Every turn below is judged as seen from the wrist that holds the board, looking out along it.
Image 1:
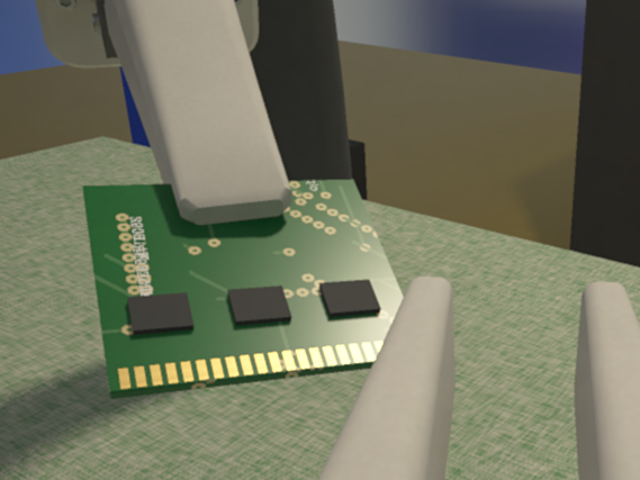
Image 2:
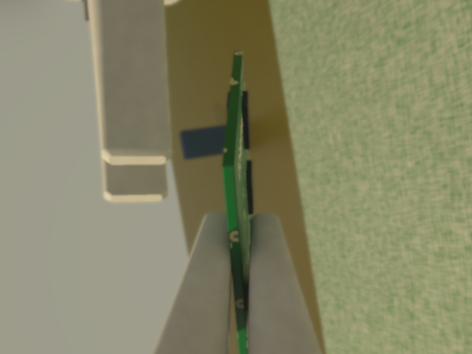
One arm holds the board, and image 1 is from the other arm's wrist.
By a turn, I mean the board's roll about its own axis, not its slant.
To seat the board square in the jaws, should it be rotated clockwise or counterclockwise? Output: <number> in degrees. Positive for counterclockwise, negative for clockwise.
-5
